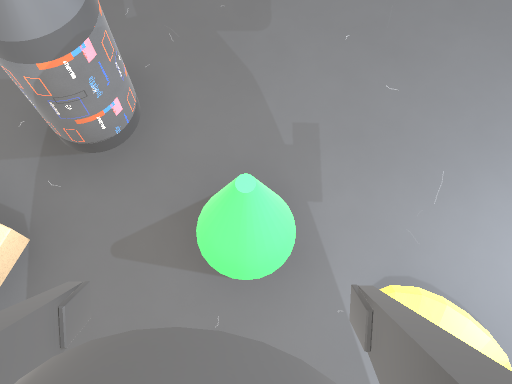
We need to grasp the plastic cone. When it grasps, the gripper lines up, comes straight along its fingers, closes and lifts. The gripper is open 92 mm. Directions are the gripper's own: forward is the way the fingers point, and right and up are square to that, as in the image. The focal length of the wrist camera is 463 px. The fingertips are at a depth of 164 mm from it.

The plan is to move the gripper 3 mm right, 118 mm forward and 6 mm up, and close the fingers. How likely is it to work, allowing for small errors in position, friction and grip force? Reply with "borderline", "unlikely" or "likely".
likely

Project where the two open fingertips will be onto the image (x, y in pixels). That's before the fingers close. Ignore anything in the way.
(162, 215) and (314, 217)

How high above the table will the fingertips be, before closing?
44 mm
